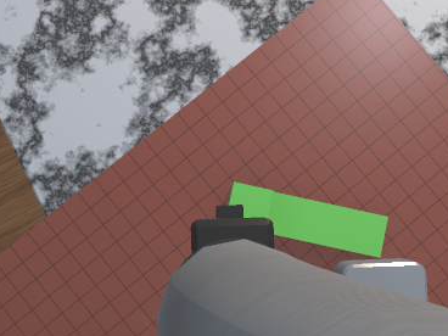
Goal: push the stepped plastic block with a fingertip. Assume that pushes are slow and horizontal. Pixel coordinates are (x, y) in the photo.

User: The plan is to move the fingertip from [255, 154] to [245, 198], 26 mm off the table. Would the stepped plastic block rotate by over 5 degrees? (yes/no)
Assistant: yes
